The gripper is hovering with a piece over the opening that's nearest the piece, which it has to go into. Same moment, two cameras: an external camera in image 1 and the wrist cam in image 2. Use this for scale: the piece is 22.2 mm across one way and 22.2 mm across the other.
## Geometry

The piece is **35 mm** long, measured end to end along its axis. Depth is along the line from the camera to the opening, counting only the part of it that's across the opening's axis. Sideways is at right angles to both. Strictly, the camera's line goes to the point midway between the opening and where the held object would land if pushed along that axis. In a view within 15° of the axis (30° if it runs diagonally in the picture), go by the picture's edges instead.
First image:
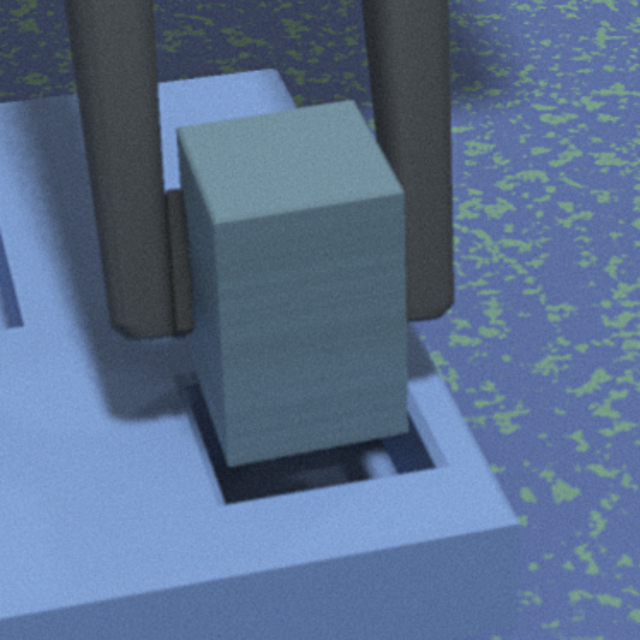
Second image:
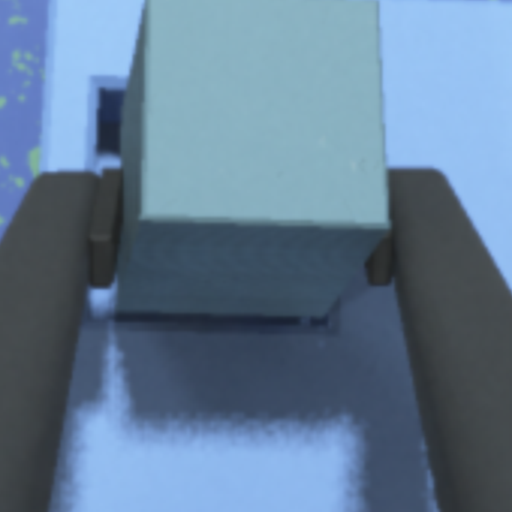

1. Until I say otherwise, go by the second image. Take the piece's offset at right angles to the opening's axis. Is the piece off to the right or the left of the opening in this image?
The right
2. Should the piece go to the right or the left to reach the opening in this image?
The left
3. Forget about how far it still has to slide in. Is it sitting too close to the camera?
Yes
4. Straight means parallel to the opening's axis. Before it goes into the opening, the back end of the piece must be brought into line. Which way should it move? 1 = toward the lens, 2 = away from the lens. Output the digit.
1
